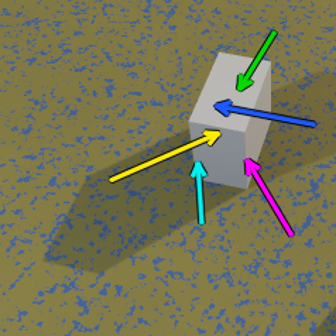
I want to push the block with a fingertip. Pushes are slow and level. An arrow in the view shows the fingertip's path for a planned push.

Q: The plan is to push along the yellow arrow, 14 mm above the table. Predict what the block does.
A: It slides, and turns counterclockwise by about 30° (seen from above).
